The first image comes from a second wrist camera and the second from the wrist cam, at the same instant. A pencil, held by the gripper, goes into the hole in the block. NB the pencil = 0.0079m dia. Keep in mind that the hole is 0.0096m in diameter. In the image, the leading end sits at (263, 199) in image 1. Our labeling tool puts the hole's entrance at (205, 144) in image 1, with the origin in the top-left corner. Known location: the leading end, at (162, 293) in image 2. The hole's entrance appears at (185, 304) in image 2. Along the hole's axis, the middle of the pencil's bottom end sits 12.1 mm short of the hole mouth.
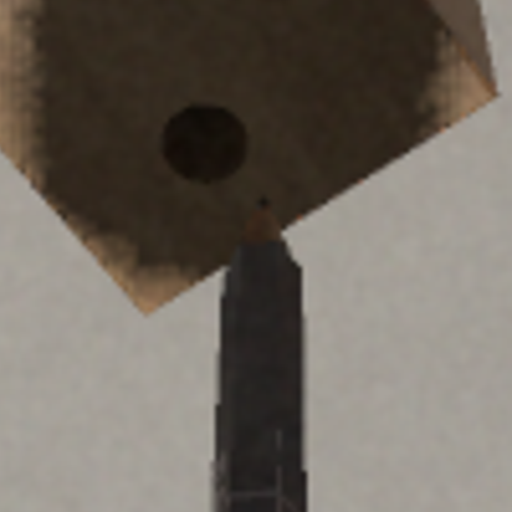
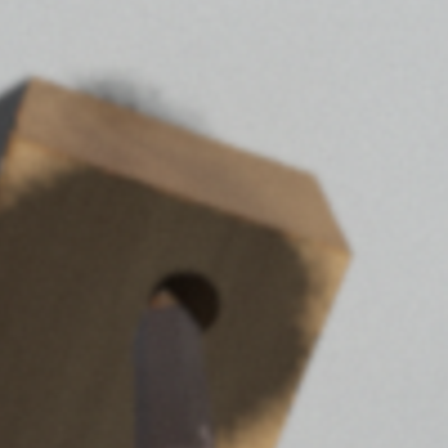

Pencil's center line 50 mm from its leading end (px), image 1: (259, 477)
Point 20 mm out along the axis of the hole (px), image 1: (199, 233)
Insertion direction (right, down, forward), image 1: [0.00, -0.53, 0.85]
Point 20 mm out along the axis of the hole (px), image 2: (191, 356)
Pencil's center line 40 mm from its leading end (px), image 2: (172, 415)
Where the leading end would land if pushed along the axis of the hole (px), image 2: (160, 264)
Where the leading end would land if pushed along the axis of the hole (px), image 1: (264, 147)
